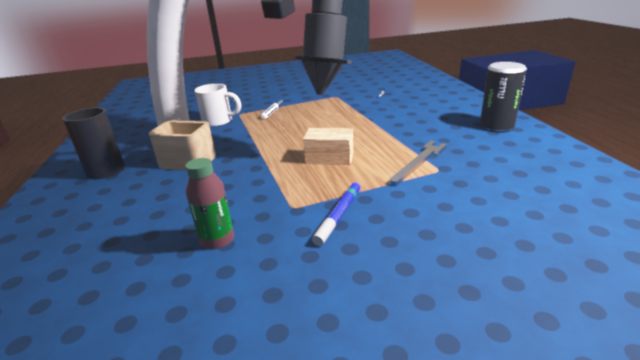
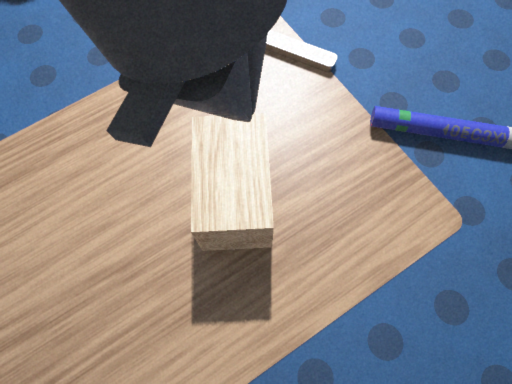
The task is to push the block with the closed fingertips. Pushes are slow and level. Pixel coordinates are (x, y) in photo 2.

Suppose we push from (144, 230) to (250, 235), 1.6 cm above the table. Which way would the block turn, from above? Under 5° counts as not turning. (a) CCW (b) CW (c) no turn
a
